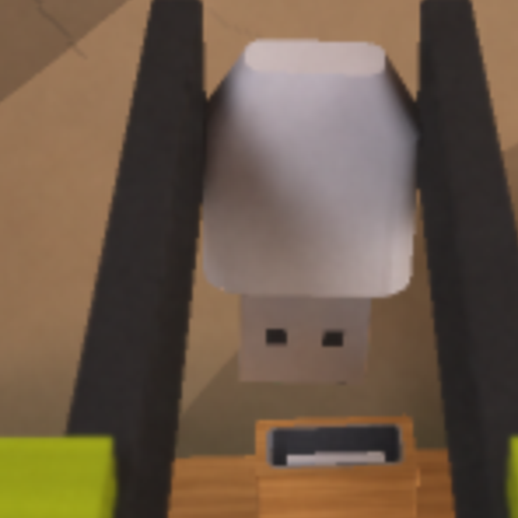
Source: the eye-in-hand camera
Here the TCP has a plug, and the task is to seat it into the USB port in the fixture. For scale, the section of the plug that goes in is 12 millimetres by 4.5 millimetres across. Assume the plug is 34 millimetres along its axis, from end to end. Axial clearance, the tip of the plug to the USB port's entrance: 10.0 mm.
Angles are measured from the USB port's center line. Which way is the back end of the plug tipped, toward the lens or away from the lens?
Toward the lens
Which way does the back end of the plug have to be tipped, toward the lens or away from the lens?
Away from the lens
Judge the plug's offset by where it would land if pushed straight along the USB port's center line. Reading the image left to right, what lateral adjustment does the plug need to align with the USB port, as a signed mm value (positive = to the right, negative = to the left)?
+3.0 mm
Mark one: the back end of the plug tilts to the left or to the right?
right
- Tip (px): (302, 369)
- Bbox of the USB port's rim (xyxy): [270, 425, 401, 466]
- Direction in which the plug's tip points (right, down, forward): [-0.03, 0.86, 0.51]
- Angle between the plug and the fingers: 88 deg
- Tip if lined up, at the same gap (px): (333, 365)
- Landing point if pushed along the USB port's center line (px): (305, 448)
